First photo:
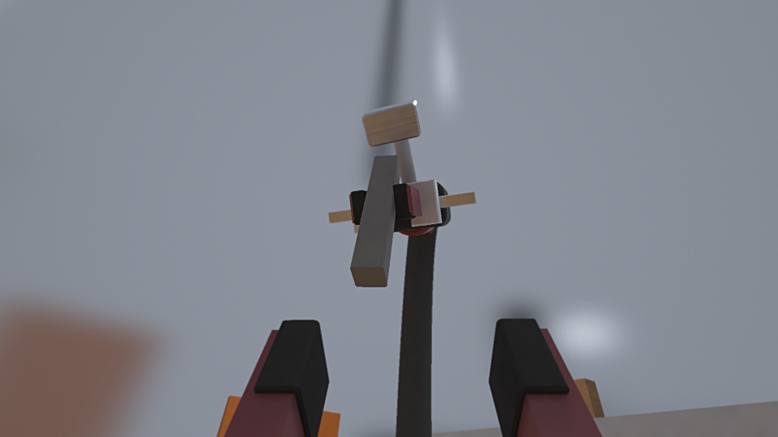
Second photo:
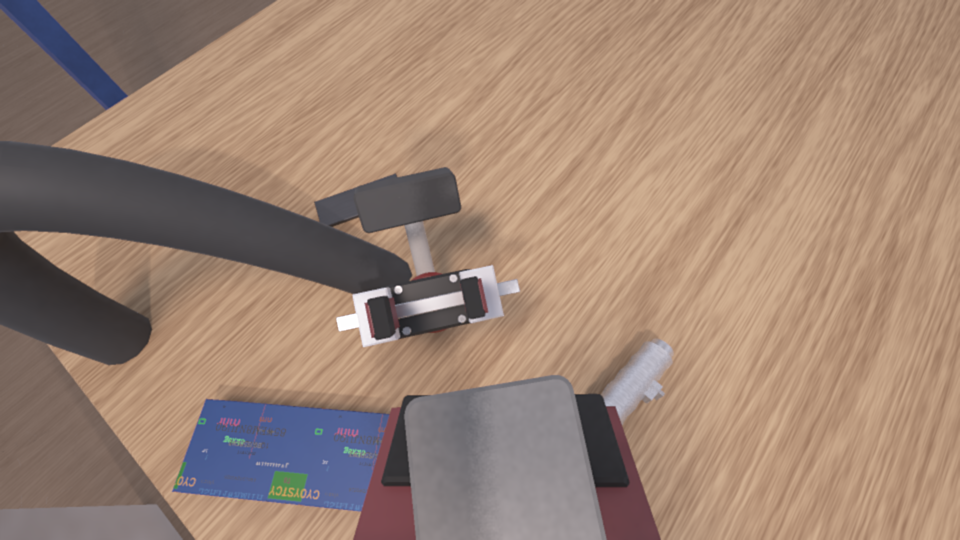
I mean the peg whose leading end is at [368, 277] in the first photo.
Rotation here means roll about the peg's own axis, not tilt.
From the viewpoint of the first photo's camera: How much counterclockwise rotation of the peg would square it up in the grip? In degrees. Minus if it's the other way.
+8.7
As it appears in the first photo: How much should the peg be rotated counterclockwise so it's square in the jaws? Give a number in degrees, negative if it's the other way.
+8.7
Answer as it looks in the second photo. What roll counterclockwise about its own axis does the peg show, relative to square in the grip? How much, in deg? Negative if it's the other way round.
+8.7
